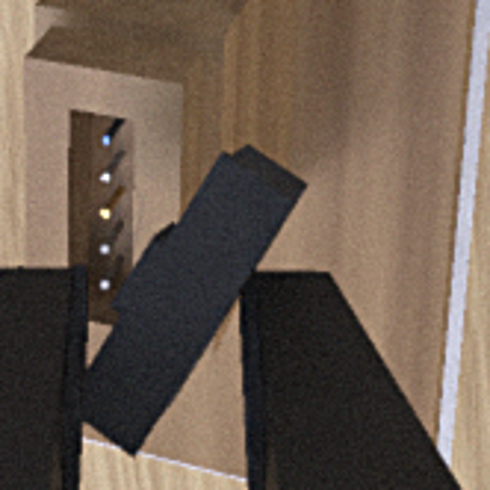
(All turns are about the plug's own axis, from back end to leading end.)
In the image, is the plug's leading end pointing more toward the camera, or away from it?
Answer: away

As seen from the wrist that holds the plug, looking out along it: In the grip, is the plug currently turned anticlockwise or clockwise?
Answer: clockwise

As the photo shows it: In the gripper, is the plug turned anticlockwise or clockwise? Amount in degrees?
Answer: clockwise, 32°

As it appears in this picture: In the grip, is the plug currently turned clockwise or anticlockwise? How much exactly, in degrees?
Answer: clockwise, 32°
